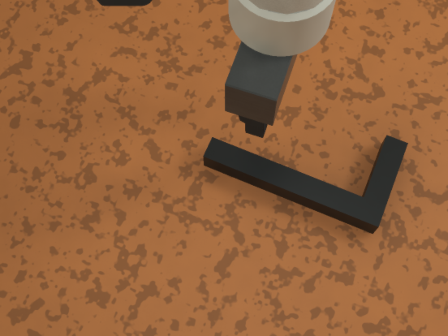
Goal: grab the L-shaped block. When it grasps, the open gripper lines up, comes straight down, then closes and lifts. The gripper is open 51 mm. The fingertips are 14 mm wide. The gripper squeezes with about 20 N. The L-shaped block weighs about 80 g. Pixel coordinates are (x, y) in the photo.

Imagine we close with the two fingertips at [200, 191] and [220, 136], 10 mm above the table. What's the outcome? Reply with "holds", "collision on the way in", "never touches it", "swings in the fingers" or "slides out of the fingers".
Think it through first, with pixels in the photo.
Way in: clear.
The fingers overlap it by 12 mm from their tips.
Width at the pads: 18 mm
Once gripped, the pads press on it head-on.
Weight: about 80 g
Center of mass: [317, 182], 90 mm horizontally from the middle of where it's gripped
The pads can hold that.
Answer: holds
